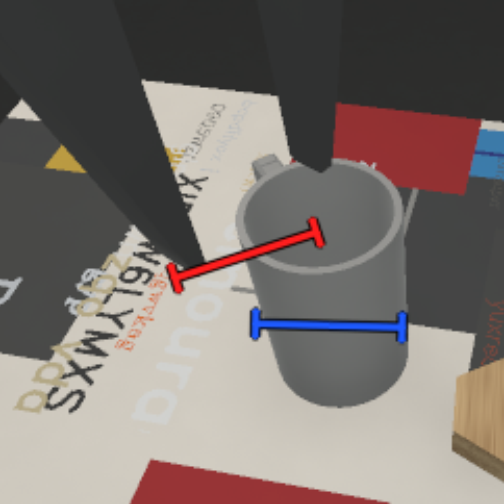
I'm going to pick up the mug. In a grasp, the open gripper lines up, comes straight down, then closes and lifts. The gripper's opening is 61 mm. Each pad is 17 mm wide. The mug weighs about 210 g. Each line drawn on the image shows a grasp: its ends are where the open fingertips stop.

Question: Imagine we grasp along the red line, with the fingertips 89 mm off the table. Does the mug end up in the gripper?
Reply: Yes
